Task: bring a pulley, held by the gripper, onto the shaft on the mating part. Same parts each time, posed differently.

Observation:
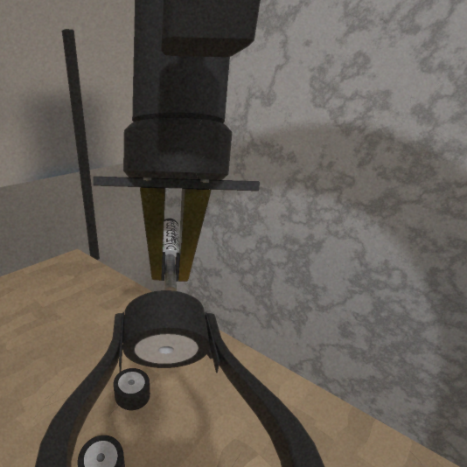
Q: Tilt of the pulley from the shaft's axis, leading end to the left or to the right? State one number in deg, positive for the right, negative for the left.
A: -3
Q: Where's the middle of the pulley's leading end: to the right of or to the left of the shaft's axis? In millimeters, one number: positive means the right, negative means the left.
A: -3.9
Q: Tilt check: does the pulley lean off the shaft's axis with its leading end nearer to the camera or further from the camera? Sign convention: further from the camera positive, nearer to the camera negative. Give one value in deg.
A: -13
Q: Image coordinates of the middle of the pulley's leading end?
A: (164, 313)
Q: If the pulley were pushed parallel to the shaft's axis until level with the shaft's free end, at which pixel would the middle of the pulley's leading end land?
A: (164, 280)

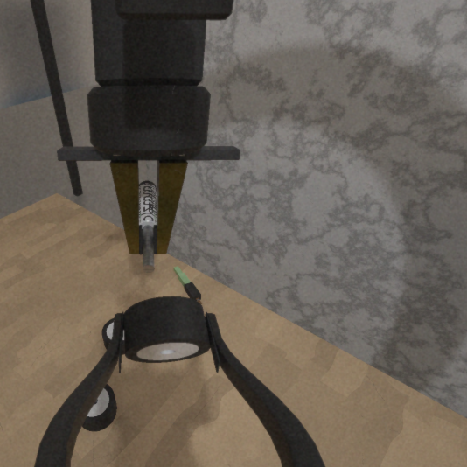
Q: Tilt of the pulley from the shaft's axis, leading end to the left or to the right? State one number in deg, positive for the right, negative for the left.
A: -4
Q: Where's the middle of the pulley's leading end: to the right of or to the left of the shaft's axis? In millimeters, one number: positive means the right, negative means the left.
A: 7.3
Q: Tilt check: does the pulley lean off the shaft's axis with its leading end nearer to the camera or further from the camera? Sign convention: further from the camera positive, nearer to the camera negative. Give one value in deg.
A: -11
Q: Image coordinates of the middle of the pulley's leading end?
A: (163, 312)
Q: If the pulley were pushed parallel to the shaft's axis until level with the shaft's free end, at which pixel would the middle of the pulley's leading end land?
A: (160, 266)

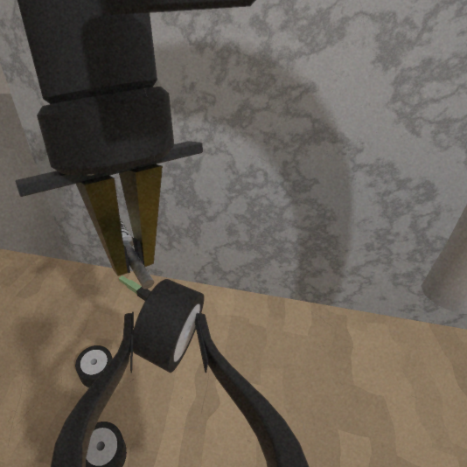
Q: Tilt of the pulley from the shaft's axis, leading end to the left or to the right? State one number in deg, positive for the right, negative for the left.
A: -33
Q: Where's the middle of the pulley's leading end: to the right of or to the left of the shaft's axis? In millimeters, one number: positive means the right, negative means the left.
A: -7.1
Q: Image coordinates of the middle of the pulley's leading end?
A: (151, 315)
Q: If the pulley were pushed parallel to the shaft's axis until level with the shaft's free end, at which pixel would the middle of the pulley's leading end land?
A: (137, 289)

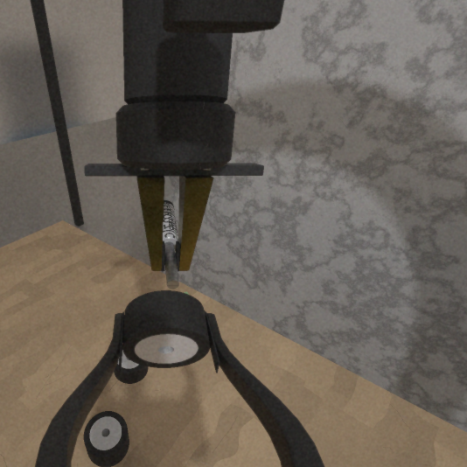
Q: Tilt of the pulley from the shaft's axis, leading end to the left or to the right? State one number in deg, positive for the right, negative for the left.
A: 1
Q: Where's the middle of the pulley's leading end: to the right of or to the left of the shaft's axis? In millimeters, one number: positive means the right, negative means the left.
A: -6.5
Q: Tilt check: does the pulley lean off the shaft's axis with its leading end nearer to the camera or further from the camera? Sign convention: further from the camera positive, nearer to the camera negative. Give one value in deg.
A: -6
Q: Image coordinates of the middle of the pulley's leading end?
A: (164, 313)
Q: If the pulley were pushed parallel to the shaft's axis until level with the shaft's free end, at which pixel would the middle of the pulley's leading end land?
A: (161, 280)

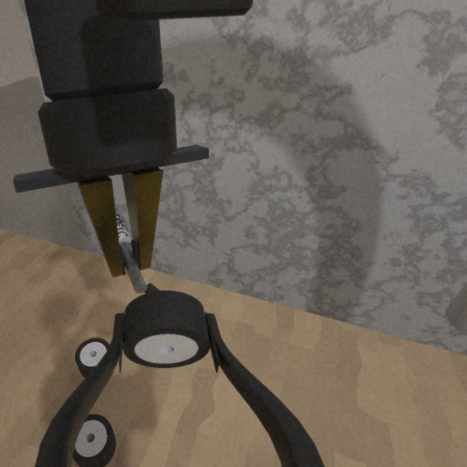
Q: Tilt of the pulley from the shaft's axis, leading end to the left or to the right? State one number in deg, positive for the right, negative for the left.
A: 18
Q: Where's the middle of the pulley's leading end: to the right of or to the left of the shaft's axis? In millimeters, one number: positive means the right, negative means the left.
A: 6.3
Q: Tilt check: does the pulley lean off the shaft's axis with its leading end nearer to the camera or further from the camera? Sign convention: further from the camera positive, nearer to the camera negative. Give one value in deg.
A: 5
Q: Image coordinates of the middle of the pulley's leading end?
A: (164, 313)
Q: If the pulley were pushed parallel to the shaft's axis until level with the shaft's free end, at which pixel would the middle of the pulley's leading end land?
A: (152, 286)
